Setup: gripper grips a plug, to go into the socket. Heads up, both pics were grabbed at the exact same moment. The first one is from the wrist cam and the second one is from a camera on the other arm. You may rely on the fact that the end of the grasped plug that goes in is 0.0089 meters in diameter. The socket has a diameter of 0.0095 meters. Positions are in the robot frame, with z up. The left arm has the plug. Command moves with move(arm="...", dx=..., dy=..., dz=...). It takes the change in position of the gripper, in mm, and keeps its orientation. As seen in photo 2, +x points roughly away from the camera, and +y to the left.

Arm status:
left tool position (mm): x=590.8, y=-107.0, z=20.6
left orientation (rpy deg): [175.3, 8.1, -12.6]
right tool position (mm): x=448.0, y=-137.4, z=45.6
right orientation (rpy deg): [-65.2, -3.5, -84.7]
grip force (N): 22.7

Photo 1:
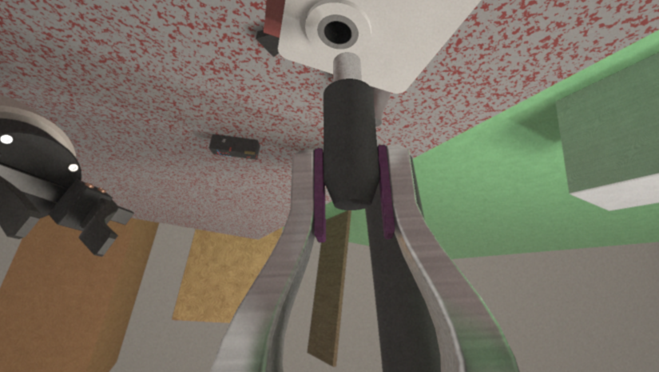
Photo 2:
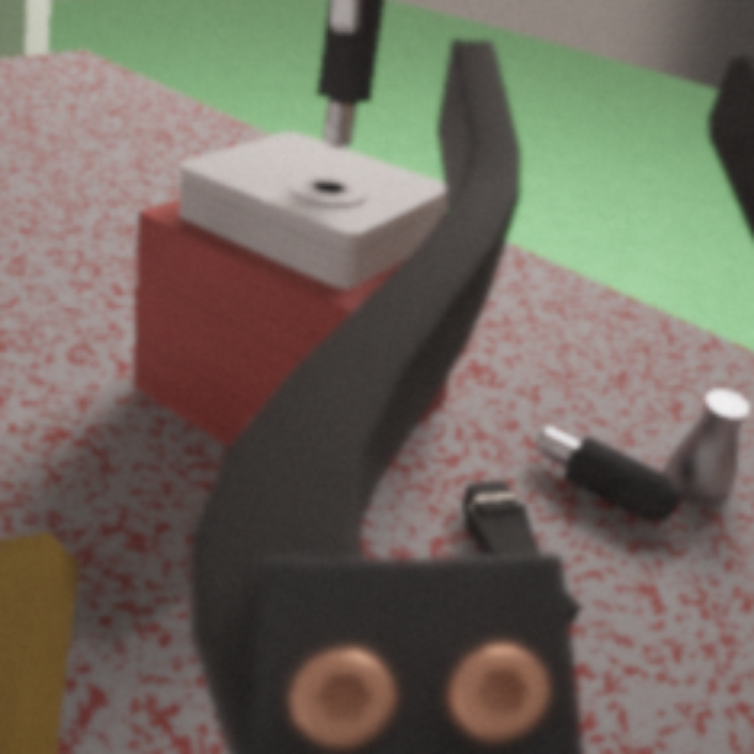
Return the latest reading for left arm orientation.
[175.3, 8.1, -12.6]
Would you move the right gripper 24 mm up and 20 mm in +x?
move(arm="right", dx=20.0, dy=0.0, dz=24.0)
